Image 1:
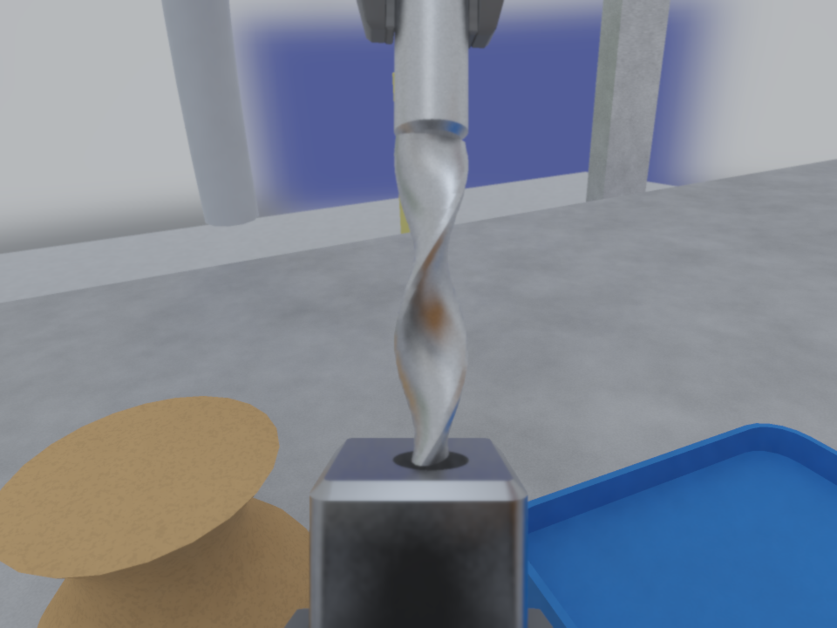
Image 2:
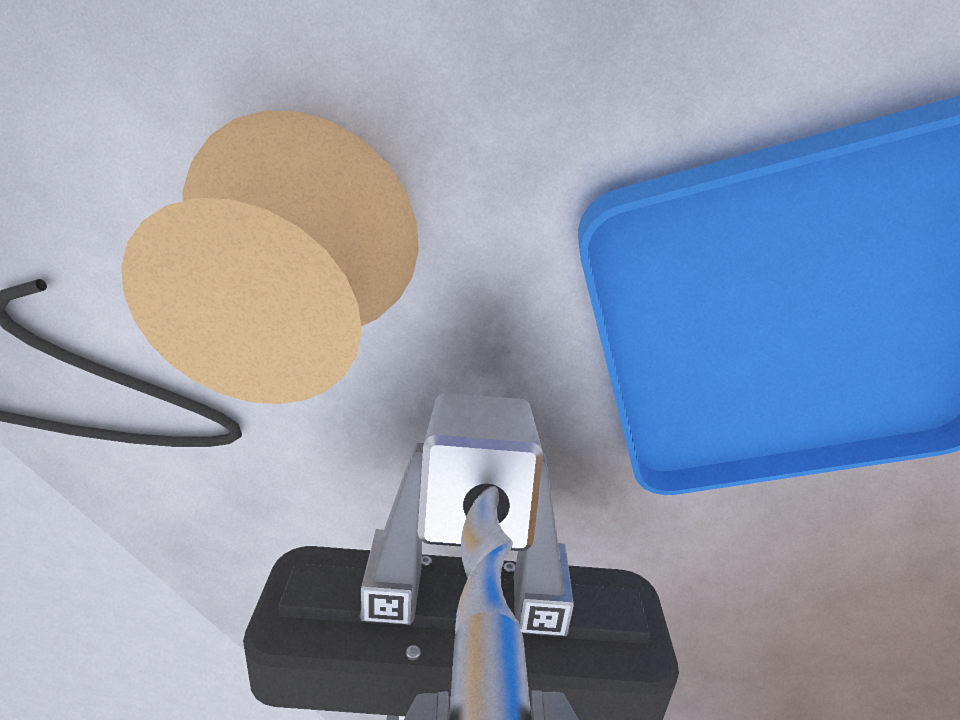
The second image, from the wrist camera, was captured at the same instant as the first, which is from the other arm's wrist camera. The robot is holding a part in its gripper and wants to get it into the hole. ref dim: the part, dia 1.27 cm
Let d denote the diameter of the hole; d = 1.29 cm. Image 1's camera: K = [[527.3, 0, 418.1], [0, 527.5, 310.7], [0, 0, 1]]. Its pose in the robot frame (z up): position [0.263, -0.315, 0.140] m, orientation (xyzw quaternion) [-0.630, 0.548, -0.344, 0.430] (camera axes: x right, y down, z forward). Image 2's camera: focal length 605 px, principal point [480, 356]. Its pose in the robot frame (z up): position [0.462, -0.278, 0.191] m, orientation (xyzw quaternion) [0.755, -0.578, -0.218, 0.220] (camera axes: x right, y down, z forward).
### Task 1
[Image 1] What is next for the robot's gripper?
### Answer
It's lined up and straight, so guide it straight in.
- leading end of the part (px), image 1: [430, 455]
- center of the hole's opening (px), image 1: [430, 459]
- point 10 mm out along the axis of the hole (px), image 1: [430, 400]
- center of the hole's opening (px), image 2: [486, 505]
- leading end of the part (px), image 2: [486, 506]
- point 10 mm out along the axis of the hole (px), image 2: [486, 523]
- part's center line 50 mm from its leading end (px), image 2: [488, 624]
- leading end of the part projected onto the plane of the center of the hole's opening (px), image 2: [486, 505]
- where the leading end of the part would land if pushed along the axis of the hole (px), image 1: [430, 459]
